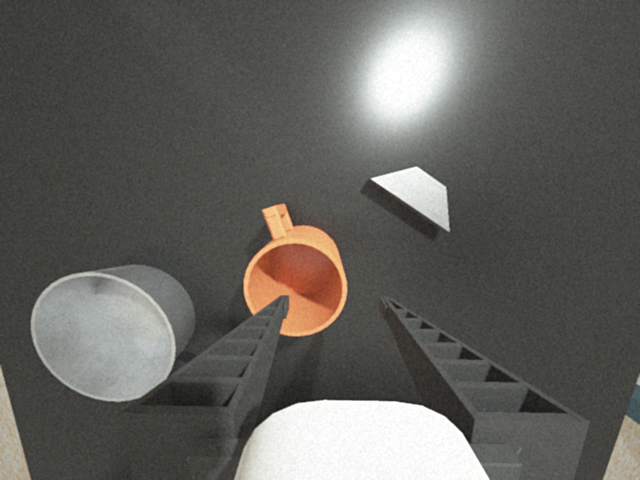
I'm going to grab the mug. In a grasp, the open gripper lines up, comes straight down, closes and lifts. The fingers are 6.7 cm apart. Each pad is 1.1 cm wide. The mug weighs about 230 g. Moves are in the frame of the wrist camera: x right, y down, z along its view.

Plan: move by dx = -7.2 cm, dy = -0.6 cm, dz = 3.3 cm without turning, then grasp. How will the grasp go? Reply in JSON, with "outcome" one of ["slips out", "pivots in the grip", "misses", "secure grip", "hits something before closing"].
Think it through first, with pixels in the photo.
Open fingertips: (214, 284) and (289, 285)
Their height above the table: 7.0 cm
Way in: clear.
The fingers overlap it by 1.2 cm from their tips.
Width at the pads: 0.2 cm
Once gripped, the pads press on it head-on.
Weight: about 230 g
Center of mass: (298, 265), 4.0 cm horizontally from the middle of where it's gripped
The pads can hold that.
Answer: {"outcome": "secure grip"}

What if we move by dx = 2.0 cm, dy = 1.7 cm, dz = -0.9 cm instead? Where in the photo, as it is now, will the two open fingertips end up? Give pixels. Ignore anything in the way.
(315, 328) and (410, 330)

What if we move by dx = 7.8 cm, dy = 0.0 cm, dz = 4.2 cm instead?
(379, 289) and (451, 290)

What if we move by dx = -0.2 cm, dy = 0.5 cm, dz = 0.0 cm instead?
(286, 308) and (376, 309)

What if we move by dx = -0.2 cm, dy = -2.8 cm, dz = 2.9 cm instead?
(291, 260) and (368, 261)
